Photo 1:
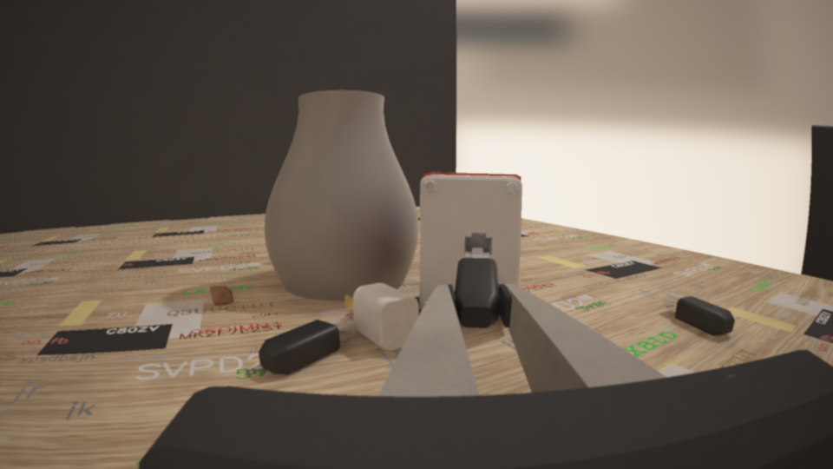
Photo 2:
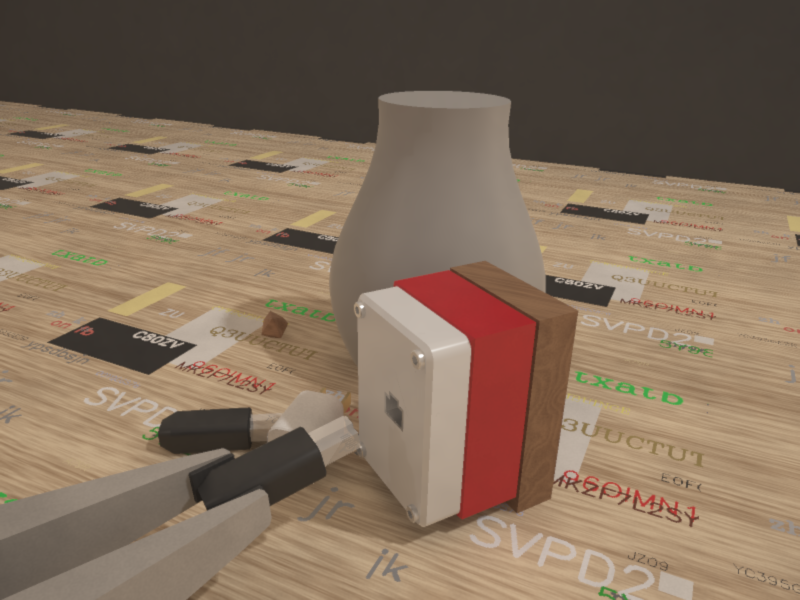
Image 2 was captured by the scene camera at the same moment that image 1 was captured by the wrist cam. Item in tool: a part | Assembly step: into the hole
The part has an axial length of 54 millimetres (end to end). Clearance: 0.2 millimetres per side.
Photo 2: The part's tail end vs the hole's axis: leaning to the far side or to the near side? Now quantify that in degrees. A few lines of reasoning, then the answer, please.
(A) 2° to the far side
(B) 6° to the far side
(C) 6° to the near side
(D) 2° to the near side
If it were straight, the part would be seen about 70° from end-on
It's seen about 76° from end-on
Its tail end leans 76 - 70 = 6° to the far side, so its tip points to the near side
Answer: B
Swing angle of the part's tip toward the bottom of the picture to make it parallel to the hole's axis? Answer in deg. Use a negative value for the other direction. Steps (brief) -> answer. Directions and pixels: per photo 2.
Tip at (352, 431)
50 mm back along its center line: (217, 500)
If it were straight, that would be at (210, 475)
The difference has a component of 26.2 px toward the bottom of the picture
At about 3.18 px/mm, that's 26.2 / 3.18 = 8.2 mm
Its tail end leans asin(8.2 / 50) = 9° that way, so its tip points toward the top of the picture
Answer: 9
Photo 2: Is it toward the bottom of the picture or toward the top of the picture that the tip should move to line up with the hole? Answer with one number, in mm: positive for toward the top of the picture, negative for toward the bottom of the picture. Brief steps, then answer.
Tip at (352, 431), hole at (393, 411)
Gap along the axis ≈ 16.6 mm
Pushed straight in, it lands at (393, 418)
Its miss has a component of 6.4 px toward the bottom of the picture
Scale that way ≈ 2.79 px/mm
Offset = 6.4 / 2.79 = 2.3 mm
Answer: 2.3
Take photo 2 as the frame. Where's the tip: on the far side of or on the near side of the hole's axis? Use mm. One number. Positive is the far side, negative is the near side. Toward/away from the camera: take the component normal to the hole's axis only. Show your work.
Tip at (352, 431), hole at (393, 411)
Gap along the axis ≈ 16.6 mm
Pushed straight in, it lands at (393, 418)
Its miss has a component of 2.3 px to the far side
Scale that way ≈ 1.11 px/mm
Offset = 2.3 / 1.11 = 2.1 mm
Answer: 2.1
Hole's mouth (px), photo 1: (478, 245)
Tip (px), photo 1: (477, 258)
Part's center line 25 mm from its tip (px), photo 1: (476, 281)
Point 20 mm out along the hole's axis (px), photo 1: (477, 253)
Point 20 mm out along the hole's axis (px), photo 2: (343, 426)
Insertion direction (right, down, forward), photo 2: [0.87, -0.19, 0.45]
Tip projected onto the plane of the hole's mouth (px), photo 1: (477, 251)
